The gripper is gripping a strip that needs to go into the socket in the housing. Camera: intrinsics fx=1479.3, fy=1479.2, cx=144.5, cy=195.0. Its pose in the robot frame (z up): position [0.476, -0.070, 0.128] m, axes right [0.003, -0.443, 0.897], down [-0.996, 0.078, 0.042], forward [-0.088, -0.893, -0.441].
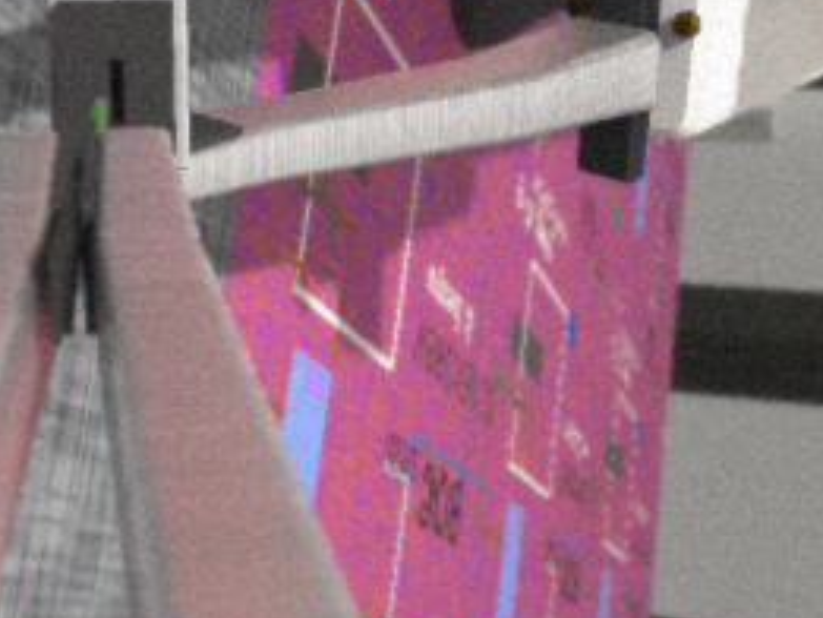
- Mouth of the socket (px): [116, 94]
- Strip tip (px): [102, 130]
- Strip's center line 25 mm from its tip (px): [85, 191]
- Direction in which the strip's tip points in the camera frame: [0.03, -0.26, 0.97]
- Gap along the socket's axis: 10.6 mm
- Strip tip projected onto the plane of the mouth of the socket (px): [105, 101]
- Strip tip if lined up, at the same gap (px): [113, 123]
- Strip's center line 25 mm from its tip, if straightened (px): [91, 218]
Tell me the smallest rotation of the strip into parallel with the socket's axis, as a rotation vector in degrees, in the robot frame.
[1, -2, 5]
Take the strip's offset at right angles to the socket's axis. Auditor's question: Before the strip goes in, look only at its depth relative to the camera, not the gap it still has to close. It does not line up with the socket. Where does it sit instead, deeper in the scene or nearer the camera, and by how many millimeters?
Deeper in the scene, 0.9 mm
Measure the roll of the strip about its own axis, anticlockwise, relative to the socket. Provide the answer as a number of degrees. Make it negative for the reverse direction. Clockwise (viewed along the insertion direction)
0
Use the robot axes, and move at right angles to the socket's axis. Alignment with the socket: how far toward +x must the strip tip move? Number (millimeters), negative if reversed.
0.8
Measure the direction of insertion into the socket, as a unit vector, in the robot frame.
[0.27, -0.87, -0.42]
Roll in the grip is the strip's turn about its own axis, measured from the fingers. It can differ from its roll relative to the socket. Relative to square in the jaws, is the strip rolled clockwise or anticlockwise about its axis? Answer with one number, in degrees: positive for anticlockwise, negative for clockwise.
0
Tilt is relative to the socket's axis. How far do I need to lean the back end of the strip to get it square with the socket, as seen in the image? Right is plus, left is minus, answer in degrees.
2°
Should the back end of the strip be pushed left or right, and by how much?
Right, 2°
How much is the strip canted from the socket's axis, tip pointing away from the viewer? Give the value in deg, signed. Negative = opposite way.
6
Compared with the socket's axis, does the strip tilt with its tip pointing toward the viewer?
No
